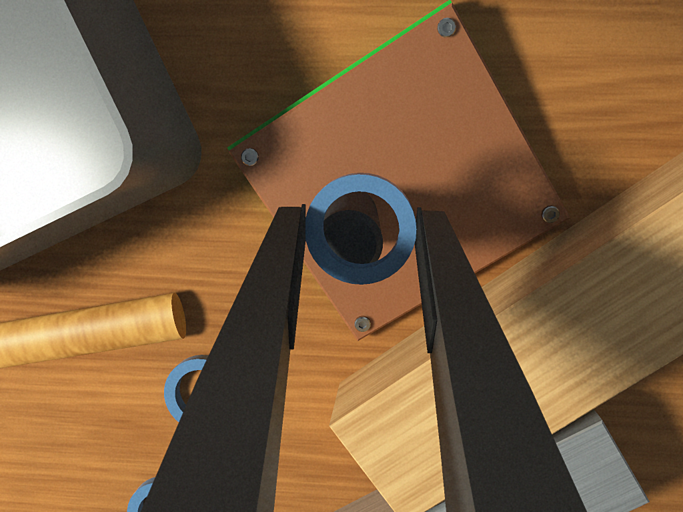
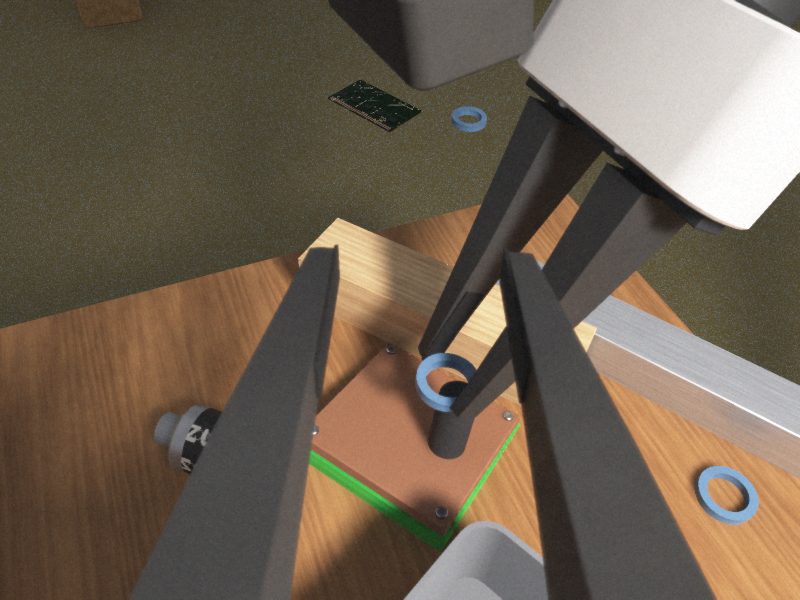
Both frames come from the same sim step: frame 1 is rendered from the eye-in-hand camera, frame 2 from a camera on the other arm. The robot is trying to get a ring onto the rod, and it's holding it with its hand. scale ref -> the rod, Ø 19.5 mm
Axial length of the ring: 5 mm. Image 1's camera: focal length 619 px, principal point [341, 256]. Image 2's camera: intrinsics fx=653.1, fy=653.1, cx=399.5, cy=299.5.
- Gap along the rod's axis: 4.7 mm
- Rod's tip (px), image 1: [348, 245]
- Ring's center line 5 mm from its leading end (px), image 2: [448, 379]
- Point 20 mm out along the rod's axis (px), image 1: [348, 266]
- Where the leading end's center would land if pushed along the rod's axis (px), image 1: [360, 222]
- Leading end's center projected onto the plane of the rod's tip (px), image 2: [445, 391]
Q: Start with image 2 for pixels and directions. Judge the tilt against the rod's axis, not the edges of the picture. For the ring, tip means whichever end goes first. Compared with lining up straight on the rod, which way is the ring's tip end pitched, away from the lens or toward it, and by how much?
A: Away from the lens, 6°
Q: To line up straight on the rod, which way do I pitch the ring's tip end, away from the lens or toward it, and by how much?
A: Toward the lens, 6°
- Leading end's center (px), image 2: [446, 385]
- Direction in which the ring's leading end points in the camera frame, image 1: [0.09, -0.22, 0.97]
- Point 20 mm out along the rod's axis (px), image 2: [468, 365]
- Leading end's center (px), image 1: [361, 226]
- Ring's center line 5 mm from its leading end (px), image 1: [360, 230]
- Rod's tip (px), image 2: [460, 393]
